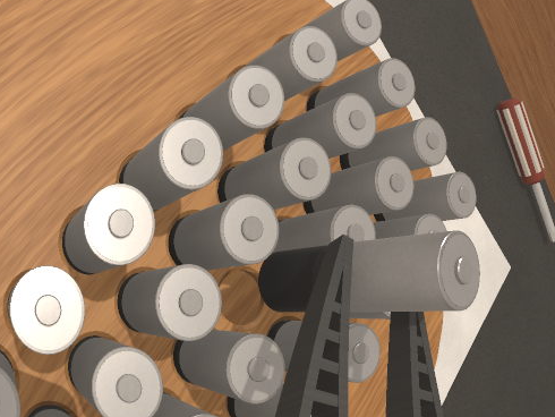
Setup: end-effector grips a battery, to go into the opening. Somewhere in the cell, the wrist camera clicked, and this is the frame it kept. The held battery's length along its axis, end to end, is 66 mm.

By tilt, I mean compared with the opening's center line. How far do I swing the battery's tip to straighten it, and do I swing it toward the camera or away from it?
7°, away from the camera
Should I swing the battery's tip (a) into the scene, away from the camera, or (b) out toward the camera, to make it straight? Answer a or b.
a
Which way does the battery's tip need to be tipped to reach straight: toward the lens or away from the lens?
Away from the lens, by 7°.
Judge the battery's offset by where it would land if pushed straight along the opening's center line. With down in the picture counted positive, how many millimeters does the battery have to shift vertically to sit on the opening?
4.5 mm
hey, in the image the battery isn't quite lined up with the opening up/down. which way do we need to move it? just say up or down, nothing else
down
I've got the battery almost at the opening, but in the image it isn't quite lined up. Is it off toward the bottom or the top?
top
